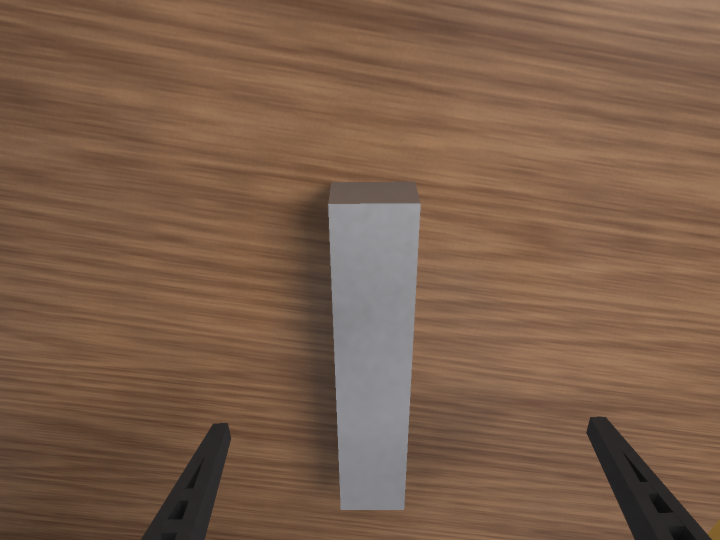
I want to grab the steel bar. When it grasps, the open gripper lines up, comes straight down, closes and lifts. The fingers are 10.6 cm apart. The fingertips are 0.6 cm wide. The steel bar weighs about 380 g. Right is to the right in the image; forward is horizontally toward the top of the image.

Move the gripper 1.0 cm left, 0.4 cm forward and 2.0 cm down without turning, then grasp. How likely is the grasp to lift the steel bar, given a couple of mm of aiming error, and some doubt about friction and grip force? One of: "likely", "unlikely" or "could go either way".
likely

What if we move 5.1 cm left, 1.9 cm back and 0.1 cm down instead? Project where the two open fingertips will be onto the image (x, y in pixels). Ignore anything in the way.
(77, 470) and (410, 465)

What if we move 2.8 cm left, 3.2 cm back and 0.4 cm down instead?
(159, 490) and (476, 485)

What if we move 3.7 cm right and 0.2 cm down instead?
(352, 427) and (710, 421)

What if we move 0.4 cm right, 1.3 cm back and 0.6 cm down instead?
(251, 444) and (584, 438)

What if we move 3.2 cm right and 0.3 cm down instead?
(339, 423) and (693, 417)
